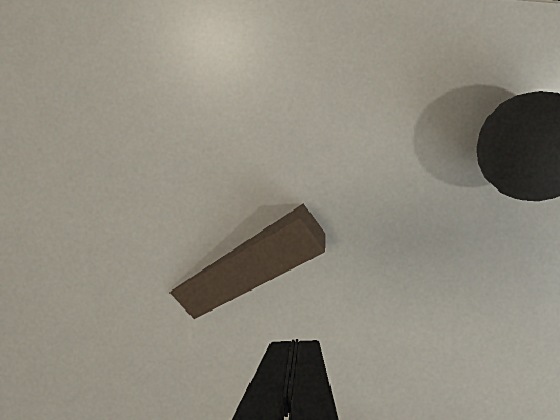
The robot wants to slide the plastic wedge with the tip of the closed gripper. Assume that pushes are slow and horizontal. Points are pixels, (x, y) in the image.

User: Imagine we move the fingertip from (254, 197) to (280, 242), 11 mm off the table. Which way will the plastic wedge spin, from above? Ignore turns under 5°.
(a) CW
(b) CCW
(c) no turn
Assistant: a
